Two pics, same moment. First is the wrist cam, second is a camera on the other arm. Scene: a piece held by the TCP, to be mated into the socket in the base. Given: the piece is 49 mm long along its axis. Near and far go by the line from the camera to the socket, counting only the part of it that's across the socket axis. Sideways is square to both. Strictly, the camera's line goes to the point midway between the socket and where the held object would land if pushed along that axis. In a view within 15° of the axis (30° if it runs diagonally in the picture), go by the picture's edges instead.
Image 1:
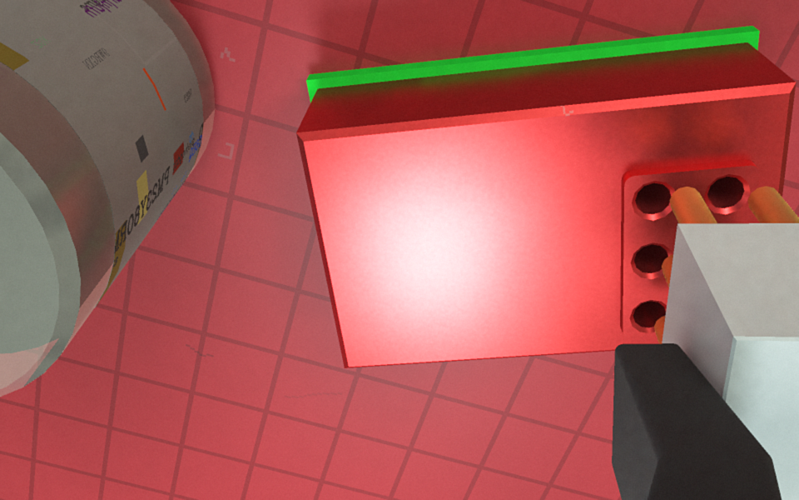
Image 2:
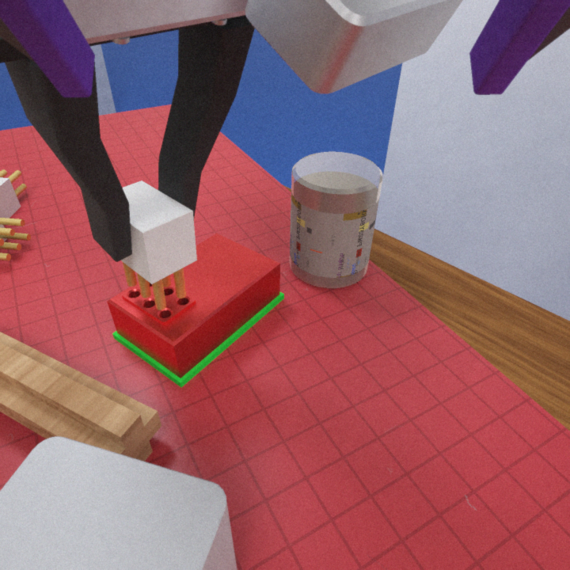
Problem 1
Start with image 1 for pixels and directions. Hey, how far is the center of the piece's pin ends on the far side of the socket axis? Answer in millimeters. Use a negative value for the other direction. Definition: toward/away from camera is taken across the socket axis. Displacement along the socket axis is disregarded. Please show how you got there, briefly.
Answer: Image 1: tip at [713, 266], socket at [687, 258]
Image 2: tip at [156, 289], socket at [158, 296]
Let g be the gap along the axis, d the offset away from image 1's camera, and s the offset to the right in image 1
s ≈ 3.2 mm
In image 1 it looks 2.9 mm out along the axis: 0.56 g + 0.83 d - 0.02 s = 2.9
In image 2 it looks -0.1 mm across the axis (right is positive): -0.85 d - 0.53 s = -0.1
Solving: g = 8.1 mm, d = -1.9 mm
Final answer: -1.9

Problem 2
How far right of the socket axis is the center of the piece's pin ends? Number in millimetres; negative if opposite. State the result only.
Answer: 3.2

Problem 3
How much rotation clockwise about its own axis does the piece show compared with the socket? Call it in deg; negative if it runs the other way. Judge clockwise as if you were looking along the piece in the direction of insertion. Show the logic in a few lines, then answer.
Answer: Across its tip, its midline runs from [666, 266] to [761, 266]
Matched to the socket, that would run from [665, 269] to [762, 263]
So it's rolled about 5° clockwise
Final answer: 5

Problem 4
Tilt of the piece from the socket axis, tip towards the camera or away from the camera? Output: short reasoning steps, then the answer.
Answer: If it were straight, the piece would be seen about 35° from end-on
It's seen about 33° from end-on
Its tail end leans 35 - 33 = 2° towards the camera, so its tip points away from the camera
Final answer: away

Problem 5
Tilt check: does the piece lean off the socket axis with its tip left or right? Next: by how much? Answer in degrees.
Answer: right, 1 degree

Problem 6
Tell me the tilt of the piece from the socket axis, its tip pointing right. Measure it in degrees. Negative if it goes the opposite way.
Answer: 1
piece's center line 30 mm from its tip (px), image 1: [771, 376]
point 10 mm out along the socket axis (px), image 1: [702, 288]
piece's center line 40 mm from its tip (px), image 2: [145, 221]
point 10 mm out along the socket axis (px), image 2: [155, 282]
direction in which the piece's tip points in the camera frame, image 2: [-0.06, 0.77, 0.64]
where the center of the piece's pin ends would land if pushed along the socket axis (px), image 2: [159, 301]
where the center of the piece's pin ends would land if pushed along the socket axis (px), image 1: [700, 242]
